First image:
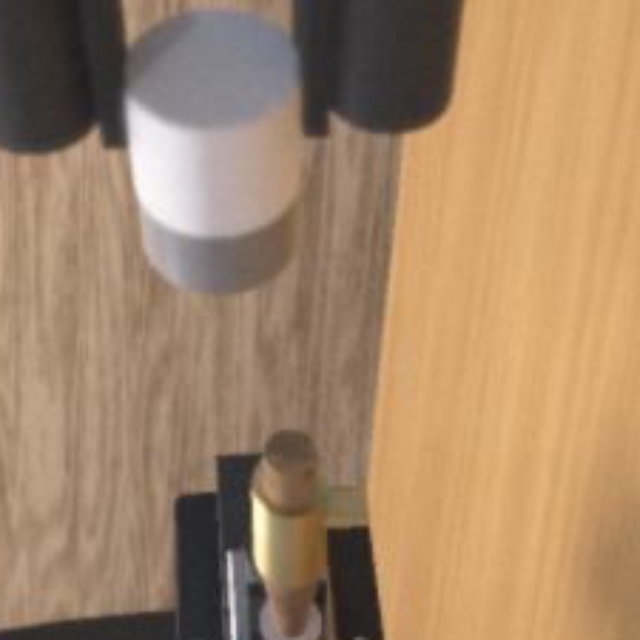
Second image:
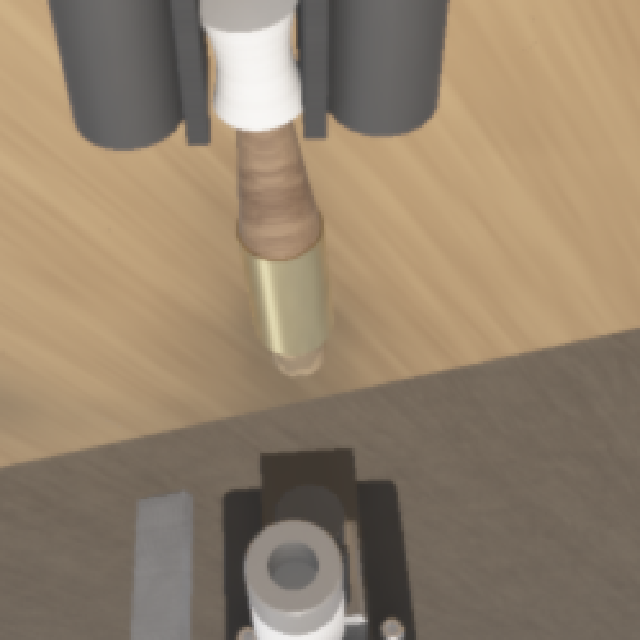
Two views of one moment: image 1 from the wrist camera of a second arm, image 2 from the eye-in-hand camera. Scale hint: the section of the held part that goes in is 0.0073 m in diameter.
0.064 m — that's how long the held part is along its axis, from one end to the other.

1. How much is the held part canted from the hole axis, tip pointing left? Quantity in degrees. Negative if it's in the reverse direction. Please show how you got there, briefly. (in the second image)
Tip at x=298, y=354
50 mm back along its center line: x=260, y=97
If it were straight, that would be at x=277, y=95
The difference has a component of 16.9 px left
At about 9.49 px/mm, that's 16.9 / 9.49 = 1.8 mm
Its rear end leans asin(1.8 / 50) = 2° that way, so its tip points right
=> -2

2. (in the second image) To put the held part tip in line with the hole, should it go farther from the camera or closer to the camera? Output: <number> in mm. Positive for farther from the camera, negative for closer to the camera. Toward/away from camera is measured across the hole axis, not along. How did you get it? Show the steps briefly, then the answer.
The second image: tip at x=298, y=354, hole at x=293, y=565
The first image: tip at x=290, y=451, hole at x=220, y=234
Let g be the gap along the axis, d the offset away from the second image's camera, and s the offset to the right in the second image
s ≈ 4.0 mm
In the second image it looks 26.8 mm out along the axis: 0.39 g + 0.92 d - 0.02 s = 26.8
In the first image it looks 29.2 mm out along the axis: 0.63 g + 0.02 d - 0.78 s = 29.2
Solving: g = 51.1 mm, d = 7.6 mm
=> -7.6
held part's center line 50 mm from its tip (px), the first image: x=290, y=621
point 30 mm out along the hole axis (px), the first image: x=230, y=392
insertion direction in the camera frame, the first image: [-0.07, -0.69, -0.72]
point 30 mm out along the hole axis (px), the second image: x=282, y=479
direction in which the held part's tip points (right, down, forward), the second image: [0.12, 0.68, 0.73]
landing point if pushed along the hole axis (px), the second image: x=312, y=520
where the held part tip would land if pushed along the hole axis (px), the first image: x=290, y=202
